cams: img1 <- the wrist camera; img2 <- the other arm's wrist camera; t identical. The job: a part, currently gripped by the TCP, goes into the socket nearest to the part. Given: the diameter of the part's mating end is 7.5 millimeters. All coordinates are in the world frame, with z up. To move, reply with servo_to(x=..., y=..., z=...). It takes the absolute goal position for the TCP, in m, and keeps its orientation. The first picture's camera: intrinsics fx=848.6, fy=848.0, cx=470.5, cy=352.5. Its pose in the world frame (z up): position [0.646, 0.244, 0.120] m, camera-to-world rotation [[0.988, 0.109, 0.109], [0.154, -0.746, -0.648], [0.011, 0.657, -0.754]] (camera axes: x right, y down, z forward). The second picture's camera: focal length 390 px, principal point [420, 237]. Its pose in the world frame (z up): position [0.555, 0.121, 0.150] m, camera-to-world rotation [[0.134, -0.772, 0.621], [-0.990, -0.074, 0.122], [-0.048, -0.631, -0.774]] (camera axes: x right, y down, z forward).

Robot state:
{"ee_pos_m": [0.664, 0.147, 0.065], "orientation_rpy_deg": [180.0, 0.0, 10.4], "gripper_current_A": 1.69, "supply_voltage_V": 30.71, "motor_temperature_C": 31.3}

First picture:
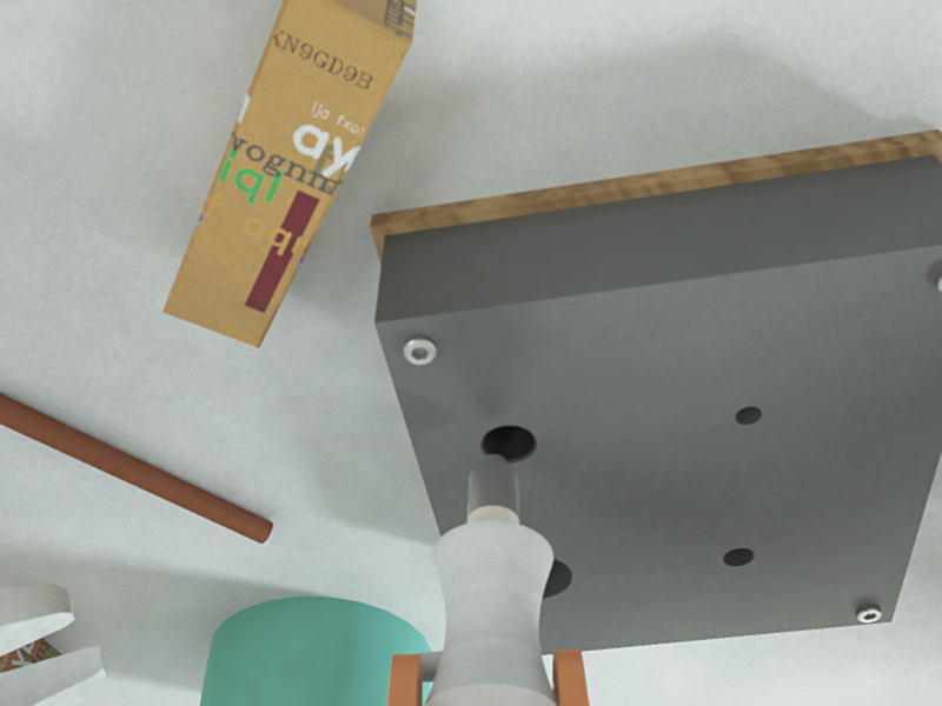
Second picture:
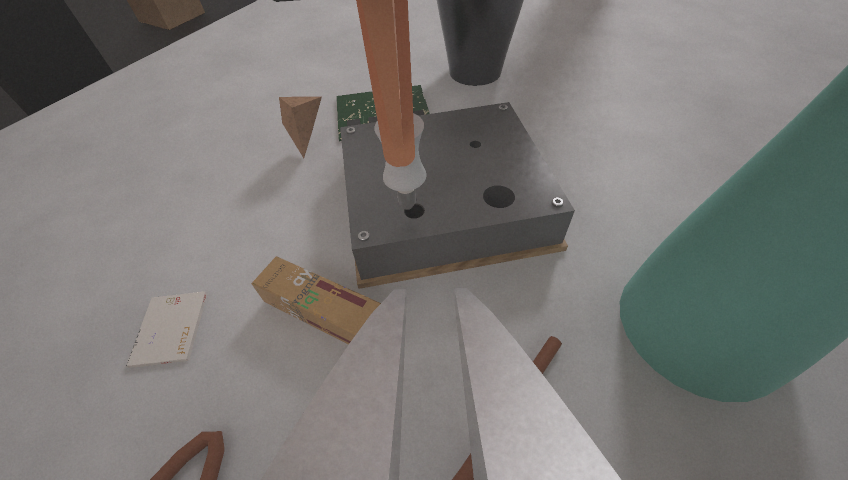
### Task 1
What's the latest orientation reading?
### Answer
[180.0, 0.0, 10.4]

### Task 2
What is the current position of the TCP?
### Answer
[0.664, 0.147, 0.065]
